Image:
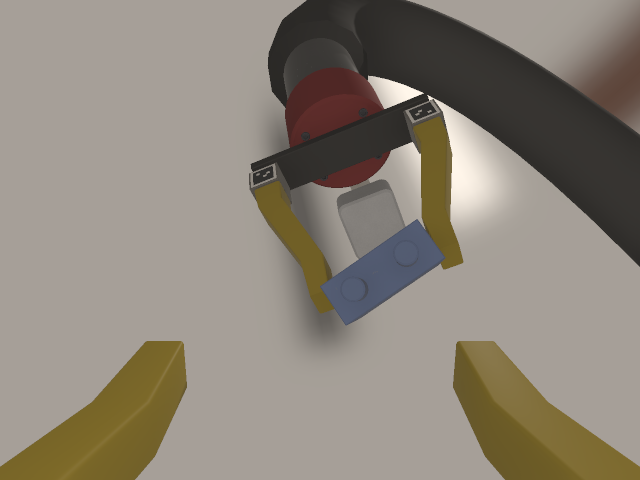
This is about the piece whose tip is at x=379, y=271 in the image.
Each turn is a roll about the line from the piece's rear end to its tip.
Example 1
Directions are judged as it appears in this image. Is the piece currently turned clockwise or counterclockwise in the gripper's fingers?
Counterclockwise

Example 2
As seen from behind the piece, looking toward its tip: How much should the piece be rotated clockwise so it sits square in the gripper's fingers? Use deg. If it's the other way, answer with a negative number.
-15
